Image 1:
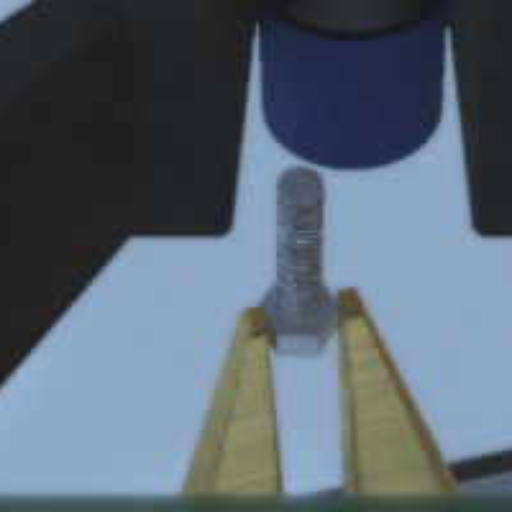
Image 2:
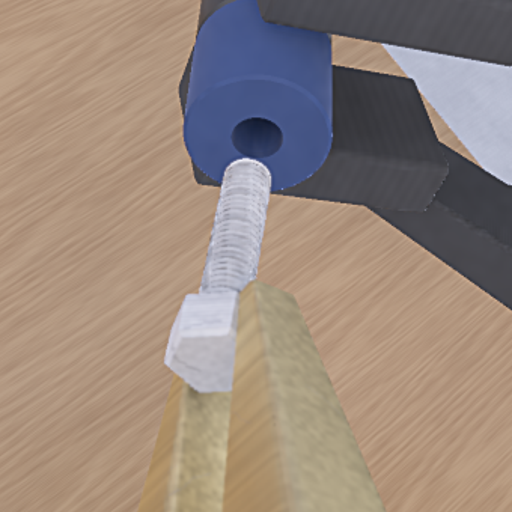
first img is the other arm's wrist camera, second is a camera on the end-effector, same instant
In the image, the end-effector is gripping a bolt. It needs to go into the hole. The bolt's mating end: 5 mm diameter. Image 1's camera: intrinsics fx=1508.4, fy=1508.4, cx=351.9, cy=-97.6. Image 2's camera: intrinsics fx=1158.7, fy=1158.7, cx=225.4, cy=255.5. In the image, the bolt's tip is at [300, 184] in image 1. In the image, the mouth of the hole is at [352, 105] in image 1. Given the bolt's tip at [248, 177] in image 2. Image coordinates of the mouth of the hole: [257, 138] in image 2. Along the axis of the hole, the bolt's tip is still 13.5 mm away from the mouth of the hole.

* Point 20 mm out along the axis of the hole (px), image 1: [352, 242]
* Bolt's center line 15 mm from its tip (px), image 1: [299, 269]
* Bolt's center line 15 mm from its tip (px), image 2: [229, 274]
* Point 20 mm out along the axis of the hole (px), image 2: [248, 260]
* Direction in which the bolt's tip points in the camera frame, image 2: [0.13, -0.65, 0.75]
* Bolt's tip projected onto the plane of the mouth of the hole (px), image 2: [253, 98]
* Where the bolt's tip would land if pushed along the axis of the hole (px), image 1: [297, 88]

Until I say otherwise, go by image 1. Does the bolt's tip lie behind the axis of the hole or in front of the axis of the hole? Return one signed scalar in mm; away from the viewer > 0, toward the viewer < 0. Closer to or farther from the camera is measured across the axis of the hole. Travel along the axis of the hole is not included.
2

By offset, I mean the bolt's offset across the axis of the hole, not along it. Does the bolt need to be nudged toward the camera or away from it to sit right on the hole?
Toward it

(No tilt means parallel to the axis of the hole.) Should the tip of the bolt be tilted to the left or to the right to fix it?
The tip should be tilted to the left.

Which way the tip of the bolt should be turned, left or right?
It should be turned to the left.

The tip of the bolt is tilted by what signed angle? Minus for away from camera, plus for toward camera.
+5°
